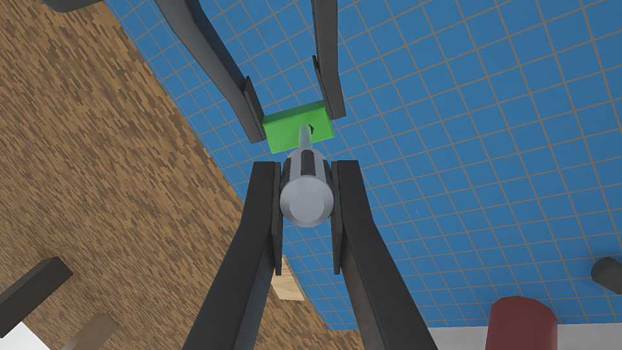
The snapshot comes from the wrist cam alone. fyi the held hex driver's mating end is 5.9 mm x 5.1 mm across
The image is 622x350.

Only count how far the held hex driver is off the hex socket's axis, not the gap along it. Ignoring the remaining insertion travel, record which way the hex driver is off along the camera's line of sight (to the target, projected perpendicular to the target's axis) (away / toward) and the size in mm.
Toward, 3 mm
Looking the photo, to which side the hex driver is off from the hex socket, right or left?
Left
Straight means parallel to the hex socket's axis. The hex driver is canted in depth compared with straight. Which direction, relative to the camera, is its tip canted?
Away from the camera
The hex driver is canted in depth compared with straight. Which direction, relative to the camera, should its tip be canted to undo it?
Toward the camera
